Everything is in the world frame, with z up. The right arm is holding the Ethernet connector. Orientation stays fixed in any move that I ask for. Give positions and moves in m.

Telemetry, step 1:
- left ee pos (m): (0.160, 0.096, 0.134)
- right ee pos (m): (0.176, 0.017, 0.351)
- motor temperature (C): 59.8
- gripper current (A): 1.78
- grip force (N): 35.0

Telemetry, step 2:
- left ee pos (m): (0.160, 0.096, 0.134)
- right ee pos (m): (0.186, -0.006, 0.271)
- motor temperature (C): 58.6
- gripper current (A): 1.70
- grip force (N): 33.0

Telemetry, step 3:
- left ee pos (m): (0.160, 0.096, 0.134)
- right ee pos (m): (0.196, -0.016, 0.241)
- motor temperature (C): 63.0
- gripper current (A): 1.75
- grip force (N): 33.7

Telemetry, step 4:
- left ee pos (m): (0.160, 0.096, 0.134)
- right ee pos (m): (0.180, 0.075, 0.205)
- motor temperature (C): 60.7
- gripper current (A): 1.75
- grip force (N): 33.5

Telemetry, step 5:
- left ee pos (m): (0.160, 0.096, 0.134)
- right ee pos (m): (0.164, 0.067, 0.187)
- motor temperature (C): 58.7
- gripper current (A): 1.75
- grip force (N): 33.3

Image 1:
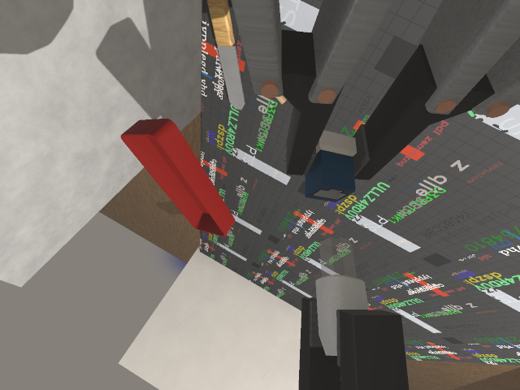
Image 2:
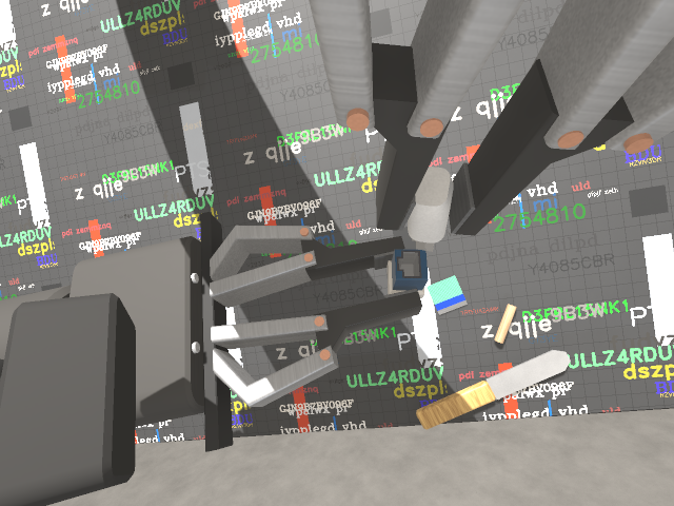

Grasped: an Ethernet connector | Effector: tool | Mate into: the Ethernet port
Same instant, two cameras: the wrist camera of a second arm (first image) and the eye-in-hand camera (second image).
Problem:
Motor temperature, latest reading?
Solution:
58.7 C

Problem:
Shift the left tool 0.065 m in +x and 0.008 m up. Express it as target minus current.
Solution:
(0.065, 0.000, 0.008)
